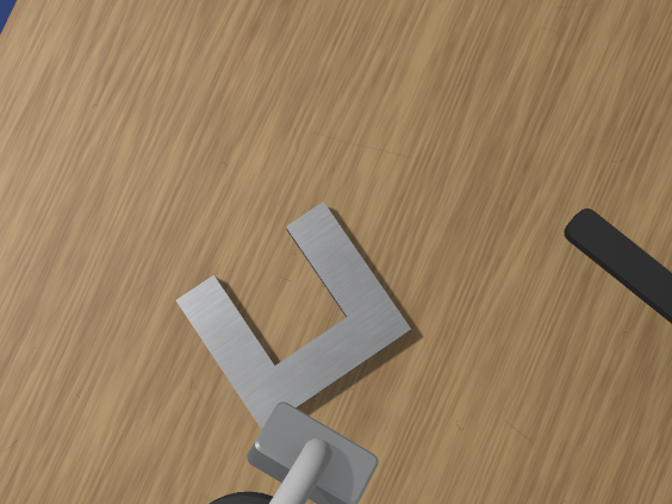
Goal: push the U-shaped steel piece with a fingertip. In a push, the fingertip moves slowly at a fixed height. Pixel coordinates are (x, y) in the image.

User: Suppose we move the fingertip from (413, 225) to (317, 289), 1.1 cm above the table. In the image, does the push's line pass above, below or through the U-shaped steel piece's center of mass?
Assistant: Above it

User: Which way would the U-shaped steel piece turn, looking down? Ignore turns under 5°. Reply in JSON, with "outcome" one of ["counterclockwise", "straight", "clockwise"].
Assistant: {"outcome": "counterclockwise"}
